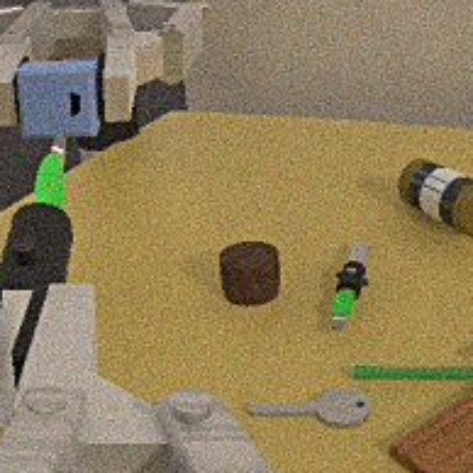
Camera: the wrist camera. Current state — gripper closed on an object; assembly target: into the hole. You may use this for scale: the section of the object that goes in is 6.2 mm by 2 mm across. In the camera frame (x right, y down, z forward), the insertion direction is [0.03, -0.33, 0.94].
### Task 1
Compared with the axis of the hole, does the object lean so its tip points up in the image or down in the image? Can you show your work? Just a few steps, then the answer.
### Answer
Tip at (61, 143)
50 mm back along its center line: (31, 282)
If it were straight, that would be at (21, 222)
The difference has a component of 63.3 px down in the image
At about 5.62 px/mm, that's 63.3 / 5.62 = 11.3 mm
Its rear end leans asin(11.3 / 50) = 13° that way, so its tip points up in the image
Final answer: up

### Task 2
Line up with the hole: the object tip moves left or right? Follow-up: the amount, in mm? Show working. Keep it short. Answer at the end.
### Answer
Tip at (61, 143), hole at (75, 104)
Gap along the axis ≈ 35.6 mm
Pushed straight in, it lands at (78, 110)
Its miss has a component of 3.5 px right
Scale that way ≈ 3.63 px/mm
Offset = 3.5 / 3.63 = 1.0 mm
Final answer: left, 1.0 mm

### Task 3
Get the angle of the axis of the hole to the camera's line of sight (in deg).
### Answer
13 degrees

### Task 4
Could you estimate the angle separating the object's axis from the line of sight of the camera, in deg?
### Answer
28 degrees

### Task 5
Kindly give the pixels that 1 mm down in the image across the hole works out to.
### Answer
3.6
